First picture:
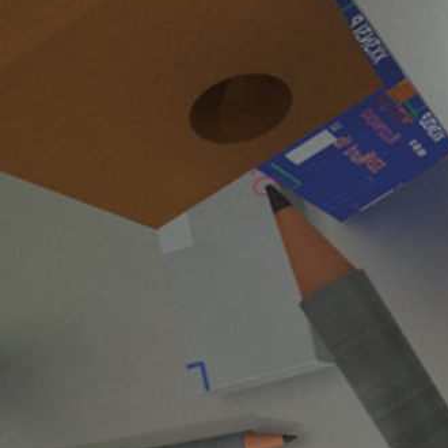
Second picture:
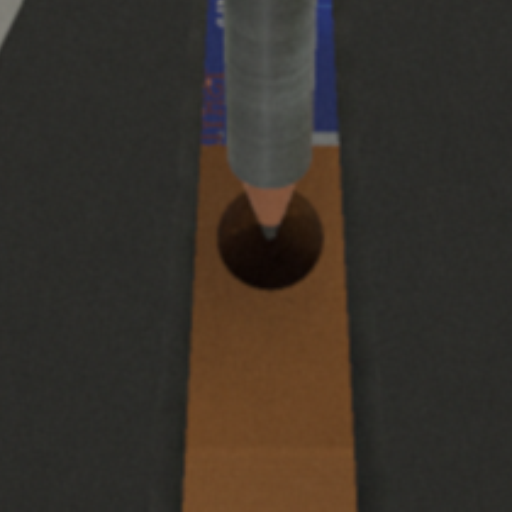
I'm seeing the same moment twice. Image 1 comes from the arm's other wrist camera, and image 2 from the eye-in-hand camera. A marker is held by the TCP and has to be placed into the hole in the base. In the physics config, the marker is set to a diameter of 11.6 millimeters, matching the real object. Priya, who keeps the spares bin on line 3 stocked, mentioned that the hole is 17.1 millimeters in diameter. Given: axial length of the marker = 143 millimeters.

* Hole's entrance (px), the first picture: (242, 110)
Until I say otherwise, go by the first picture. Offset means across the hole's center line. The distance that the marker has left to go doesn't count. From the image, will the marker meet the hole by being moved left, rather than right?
No
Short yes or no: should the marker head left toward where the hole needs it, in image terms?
No
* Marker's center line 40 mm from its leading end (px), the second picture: (269, 39)
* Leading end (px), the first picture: (268, 185)
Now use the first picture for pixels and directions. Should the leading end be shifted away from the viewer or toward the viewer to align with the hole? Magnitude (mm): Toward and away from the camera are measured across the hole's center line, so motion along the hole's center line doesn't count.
Away, 6.8 mm
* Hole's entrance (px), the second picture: (270, 236)
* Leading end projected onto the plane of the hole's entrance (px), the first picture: (217, 90)
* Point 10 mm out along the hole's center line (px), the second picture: (270, 209)
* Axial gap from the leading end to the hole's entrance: 17.6 mm
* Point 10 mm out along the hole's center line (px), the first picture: (269, 161)
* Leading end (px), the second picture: (269, 235)
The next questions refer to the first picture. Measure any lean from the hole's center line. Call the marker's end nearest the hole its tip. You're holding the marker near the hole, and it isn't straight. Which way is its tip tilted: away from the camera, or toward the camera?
toward
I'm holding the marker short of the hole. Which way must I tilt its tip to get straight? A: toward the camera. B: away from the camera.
B
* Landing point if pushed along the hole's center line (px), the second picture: (269, 281)
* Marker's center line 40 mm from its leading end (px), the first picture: (406, 407)
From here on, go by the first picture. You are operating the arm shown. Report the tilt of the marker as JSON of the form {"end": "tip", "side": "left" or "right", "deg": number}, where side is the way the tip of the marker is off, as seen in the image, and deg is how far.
{"end": "tip", "side": "left", "deg": 4}
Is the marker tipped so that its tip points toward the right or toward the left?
Its tip points toward the left.
